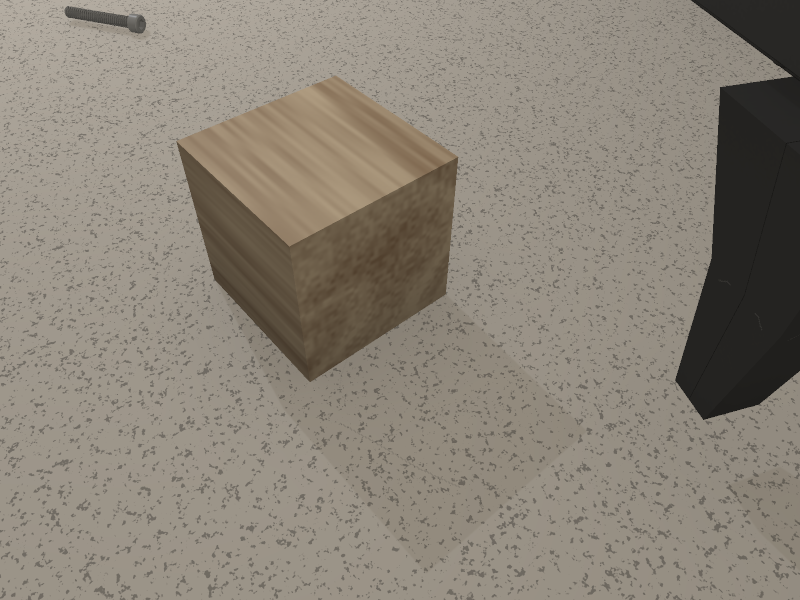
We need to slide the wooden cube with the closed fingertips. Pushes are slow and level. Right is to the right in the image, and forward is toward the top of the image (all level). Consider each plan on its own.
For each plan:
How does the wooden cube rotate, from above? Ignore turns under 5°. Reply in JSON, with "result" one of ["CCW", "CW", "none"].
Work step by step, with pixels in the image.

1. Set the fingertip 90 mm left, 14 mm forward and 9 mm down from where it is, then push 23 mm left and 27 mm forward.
Center of mass: (323, 224)
Path: (383, 370) to (313, 302)
Looking along the push, its line passes 13 mm left of the center of mass.
Pushing on the left turns it clockwise.
Answer: {"result": "CW"}

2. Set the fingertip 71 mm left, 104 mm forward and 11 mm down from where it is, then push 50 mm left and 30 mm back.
Center of mass: (323, 224)
Path: (436, 183) to (297, 234)
Looking along the push, its line passes 21 mm right of the center of mass.
Pushing on the right turns it counterclockwise.
Answer: {"result": "CCW"}

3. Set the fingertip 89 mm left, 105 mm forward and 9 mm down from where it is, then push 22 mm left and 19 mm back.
Center of mass: (323, 224)
Path: (389, 177) to (328, 209)
Looking along the push, its line passes 22 mm right of the center of mass.
Pushing on the right turns it counterclockwise.
Answer: {"result": "CCW"}
